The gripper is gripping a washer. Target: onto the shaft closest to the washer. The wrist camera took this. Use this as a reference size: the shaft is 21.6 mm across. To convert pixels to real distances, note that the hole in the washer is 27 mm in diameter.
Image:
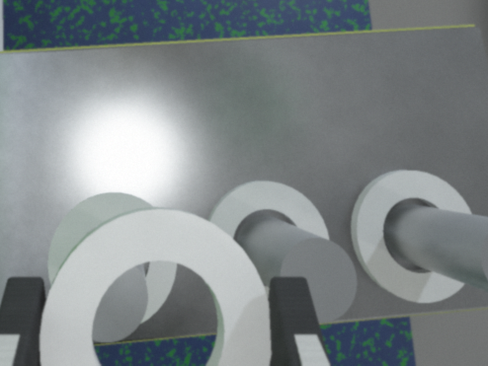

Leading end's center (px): [155, 324]
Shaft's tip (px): [108, 297]
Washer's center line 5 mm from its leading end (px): [158, 331]
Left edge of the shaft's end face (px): [67, 298]
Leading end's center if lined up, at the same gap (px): [103, 337]
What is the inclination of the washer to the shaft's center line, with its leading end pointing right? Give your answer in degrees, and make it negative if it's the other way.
-4
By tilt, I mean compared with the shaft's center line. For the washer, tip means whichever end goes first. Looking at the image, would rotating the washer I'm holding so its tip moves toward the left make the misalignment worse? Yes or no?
Yes
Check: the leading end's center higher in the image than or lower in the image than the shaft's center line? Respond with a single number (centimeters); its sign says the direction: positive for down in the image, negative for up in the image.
-0.24
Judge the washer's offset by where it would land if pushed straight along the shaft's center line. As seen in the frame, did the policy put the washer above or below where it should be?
Above
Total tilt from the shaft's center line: 4°
